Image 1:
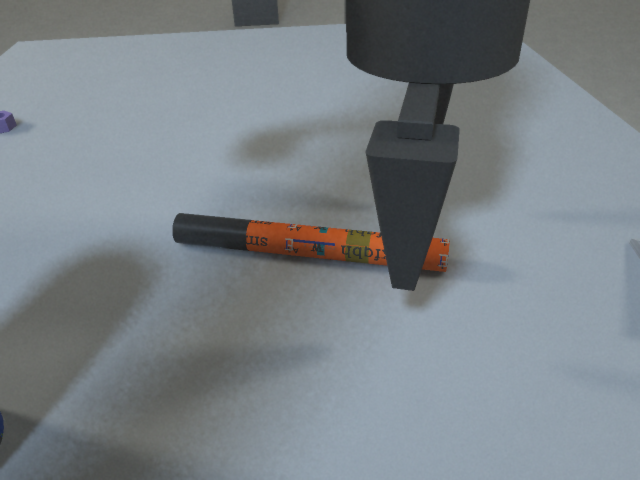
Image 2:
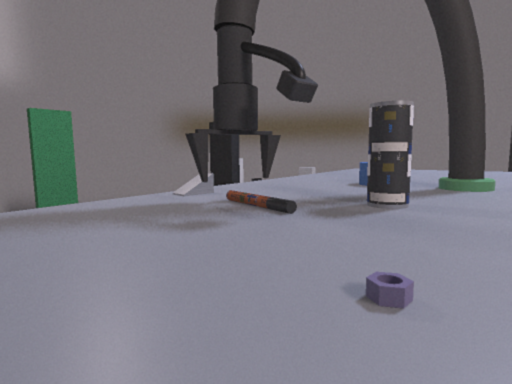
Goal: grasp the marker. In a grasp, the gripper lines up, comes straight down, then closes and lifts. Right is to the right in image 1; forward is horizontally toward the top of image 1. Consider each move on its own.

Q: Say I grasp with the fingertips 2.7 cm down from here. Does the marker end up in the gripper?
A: Yes

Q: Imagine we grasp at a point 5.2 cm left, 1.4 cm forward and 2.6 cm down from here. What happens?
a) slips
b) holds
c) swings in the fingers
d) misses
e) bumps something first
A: b

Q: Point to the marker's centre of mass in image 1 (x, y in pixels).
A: (306, 241)

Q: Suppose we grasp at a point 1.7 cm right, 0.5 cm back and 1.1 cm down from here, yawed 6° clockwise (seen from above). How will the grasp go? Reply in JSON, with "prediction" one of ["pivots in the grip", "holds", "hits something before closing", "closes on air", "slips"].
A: {"prediction": "closes on air"}

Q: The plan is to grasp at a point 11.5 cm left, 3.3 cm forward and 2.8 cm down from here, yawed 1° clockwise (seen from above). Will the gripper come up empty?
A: No

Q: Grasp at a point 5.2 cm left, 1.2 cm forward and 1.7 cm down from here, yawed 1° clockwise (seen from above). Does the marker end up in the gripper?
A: No
